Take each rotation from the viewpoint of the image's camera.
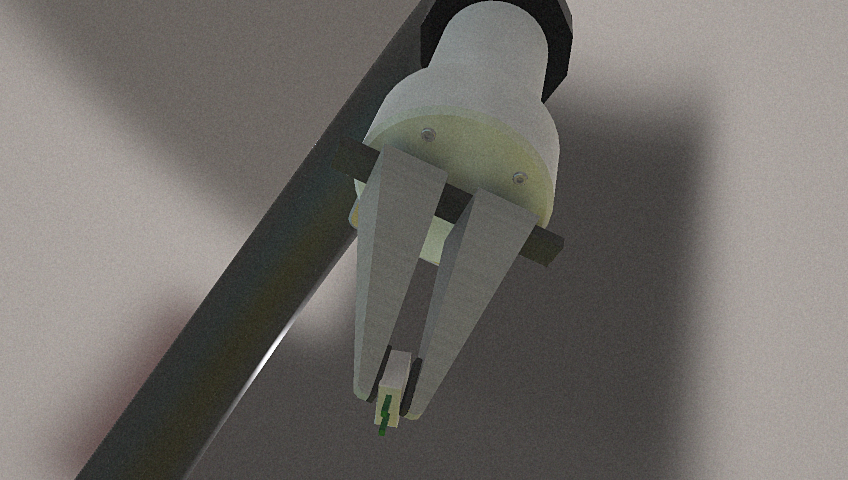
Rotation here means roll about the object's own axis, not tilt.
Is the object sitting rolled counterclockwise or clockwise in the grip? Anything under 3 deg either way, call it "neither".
counterclockwise
